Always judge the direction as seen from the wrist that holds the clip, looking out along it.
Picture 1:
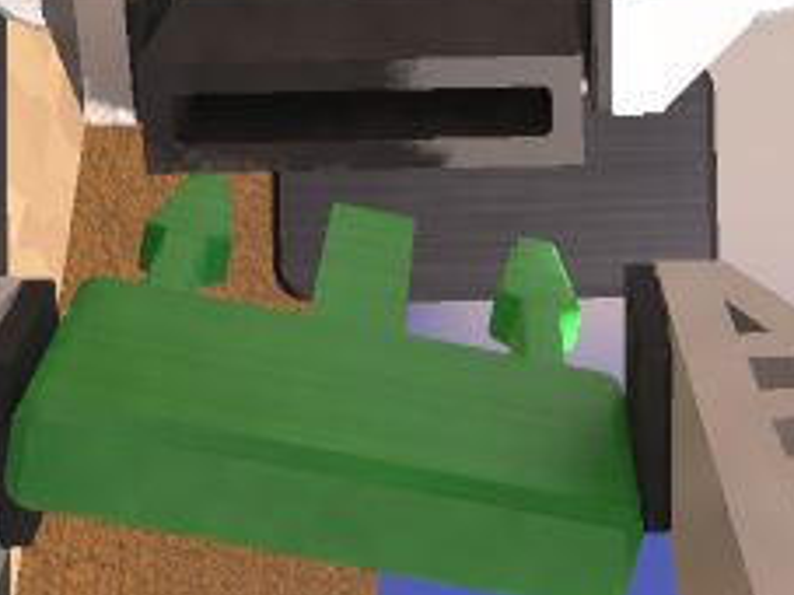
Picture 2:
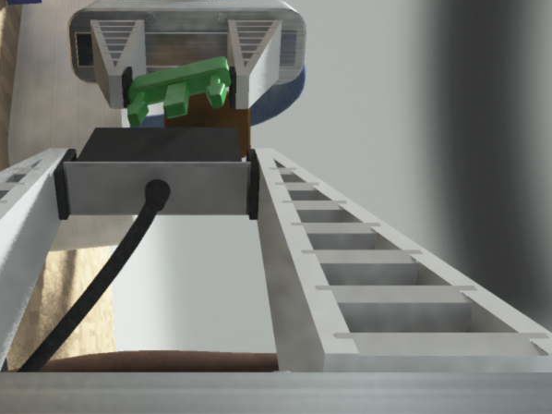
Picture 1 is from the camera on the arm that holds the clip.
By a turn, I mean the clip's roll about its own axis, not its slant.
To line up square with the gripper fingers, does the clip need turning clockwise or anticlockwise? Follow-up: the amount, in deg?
13° anticlockwise
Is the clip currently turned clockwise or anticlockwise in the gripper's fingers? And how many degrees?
13° clockwise
